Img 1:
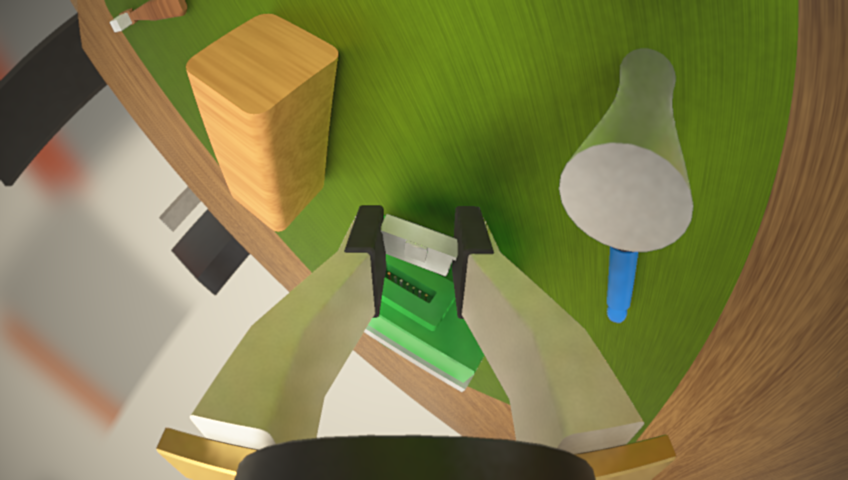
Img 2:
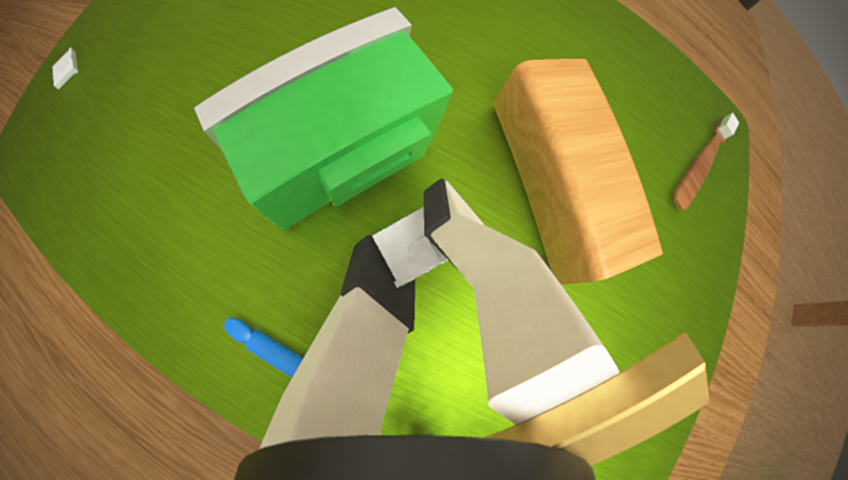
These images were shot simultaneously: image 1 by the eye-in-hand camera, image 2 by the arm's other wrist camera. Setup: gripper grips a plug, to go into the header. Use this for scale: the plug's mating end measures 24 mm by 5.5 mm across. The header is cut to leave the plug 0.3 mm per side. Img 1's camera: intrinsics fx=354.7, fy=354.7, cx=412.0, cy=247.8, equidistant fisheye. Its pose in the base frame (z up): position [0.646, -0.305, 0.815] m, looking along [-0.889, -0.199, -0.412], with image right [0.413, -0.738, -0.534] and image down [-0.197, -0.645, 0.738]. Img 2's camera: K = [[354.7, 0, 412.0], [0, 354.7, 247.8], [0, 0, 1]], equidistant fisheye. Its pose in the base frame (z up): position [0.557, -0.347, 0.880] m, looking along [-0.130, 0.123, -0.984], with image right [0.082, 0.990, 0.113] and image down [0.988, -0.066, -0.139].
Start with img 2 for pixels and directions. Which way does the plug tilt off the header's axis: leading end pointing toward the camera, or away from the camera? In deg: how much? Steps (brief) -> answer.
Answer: If it were straight, the plug would be seen about 82° from end-on
It's seen about 78° from end-on
Its tail end leans 82 - 78 = 4° toward the camera, so its leading end points away from the camera
Answer: away, 4 degrees

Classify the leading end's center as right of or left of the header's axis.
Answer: left

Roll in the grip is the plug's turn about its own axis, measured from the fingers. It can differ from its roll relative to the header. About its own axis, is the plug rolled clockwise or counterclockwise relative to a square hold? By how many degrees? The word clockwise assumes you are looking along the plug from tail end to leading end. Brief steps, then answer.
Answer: Across its leading end, its midline runs from (373, 236) to (435, 202)
Square in the fingers, that would run from (377, 237) to (432, 200)
So it's rolled about 20° clockwise
Answer: clockwise, 20 degrees

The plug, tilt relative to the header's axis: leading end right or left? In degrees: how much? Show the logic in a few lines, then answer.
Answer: Leading end at (404, 219)
10 mm back along its center line: (418, 245)
If it were straight, that would be at (420, 244)
The difference has a component of 2.0 px left
At about 2.98 px/mm, that's 2.0 / 2.98 = 0.7 mm
Its tail end leans asin(0.7 / 10) = 4° that way, so its leading end points right
Answer: right, 4 degrees

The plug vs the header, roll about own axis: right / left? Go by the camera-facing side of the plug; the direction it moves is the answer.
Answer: left

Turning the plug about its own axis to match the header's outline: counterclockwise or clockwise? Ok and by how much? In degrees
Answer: clockwise, 12 degrees

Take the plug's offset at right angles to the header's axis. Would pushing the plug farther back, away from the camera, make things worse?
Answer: Yes
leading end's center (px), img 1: (417, 258)
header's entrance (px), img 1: (407, 282)
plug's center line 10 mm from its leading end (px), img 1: (419, 247)
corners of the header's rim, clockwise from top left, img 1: (386, 262), (437, 292), (429, 304), (378, 273)
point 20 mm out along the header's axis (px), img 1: (407, 260)
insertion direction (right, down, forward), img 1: [-0.01, 0.48, 0.88]
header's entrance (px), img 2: (381, 171)
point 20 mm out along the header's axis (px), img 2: (413, 220)
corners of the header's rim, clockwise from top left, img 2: (349, 186), (412, 150), (411, 157), (350, 191)
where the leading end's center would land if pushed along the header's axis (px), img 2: (376, 177)
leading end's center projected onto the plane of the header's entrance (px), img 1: (416, 277)
